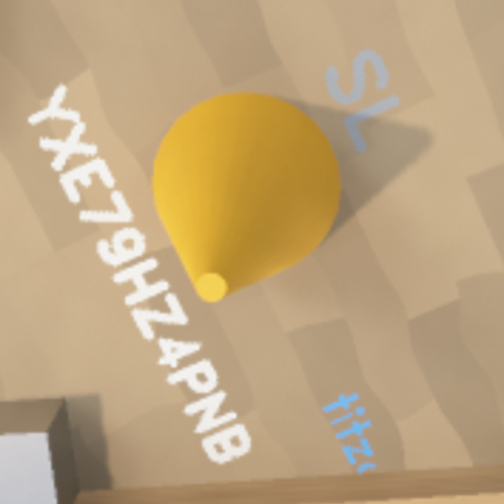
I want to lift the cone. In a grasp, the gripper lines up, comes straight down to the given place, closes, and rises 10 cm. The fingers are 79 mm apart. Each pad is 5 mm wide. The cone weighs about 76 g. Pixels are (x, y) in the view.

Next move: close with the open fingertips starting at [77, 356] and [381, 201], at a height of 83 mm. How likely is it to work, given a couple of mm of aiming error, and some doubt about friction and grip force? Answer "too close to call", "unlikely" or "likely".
too close to call
